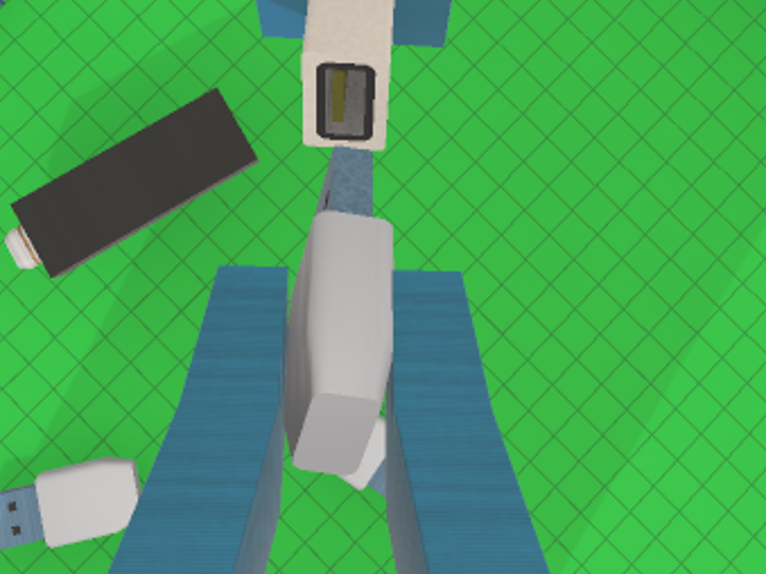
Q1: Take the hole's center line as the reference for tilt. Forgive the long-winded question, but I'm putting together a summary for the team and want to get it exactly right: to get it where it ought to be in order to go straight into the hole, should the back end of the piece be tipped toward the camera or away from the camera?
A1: Away
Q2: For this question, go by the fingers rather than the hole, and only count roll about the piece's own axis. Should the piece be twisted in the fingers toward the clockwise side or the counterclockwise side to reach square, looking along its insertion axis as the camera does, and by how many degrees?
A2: the counterclockwise side, 11 degrees
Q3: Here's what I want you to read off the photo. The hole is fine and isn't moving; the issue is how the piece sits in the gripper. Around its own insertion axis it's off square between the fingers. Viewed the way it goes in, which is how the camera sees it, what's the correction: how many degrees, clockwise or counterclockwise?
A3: 11 degrees counterclockwise
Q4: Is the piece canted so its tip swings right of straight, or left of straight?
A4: Left
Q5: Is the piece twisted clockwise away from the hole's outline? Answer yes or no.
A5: Yes
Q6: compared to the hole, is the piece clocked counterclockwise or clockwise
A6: clockwise
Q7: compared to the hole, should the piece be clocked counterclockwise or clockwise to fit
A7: counterclockwise
